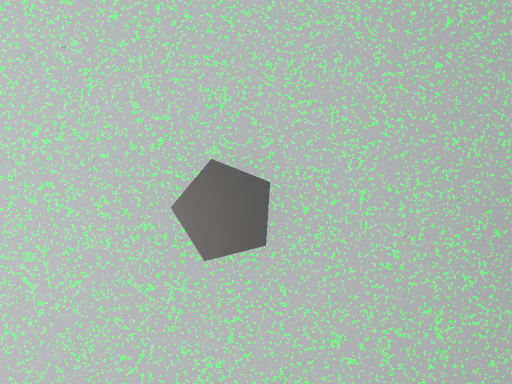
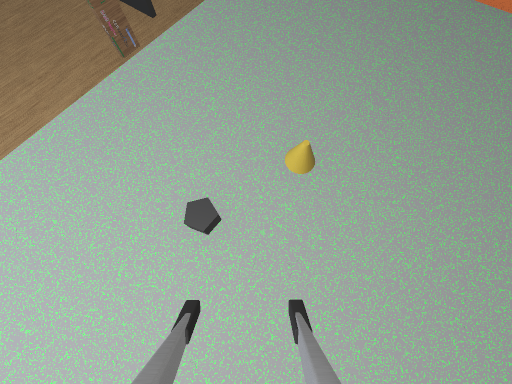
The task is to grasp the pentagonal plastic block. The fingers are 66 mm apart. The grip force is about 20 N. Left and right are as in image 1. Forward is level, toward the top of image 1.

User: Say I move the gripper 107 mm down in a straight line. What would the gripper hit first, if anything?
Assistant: The table
